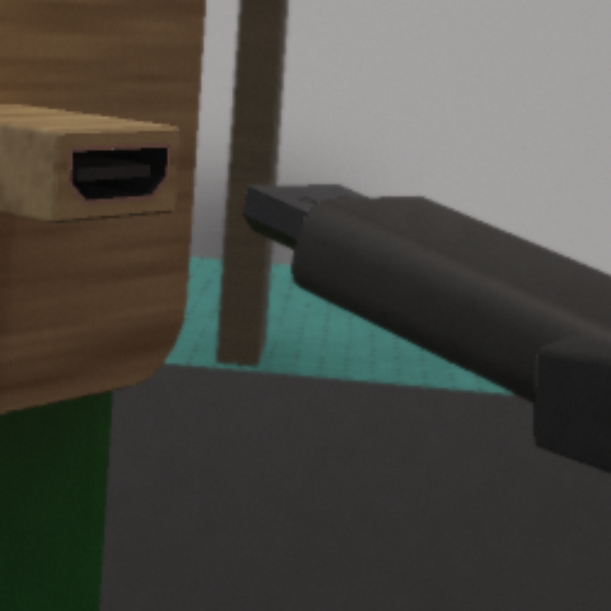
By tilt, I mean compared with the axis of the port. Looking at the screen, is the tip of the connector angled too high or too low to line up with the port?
Too high

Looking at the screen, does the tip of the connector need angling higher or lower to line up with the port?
Lower

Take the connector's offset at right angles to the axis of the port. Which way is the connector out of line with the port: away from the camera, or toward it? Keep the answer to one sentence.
It is out of line toward the camera.

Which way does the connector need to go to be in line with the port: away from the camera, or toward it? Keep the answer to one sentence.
It needs to go away from the camera.

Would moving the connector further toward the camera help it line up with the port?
No
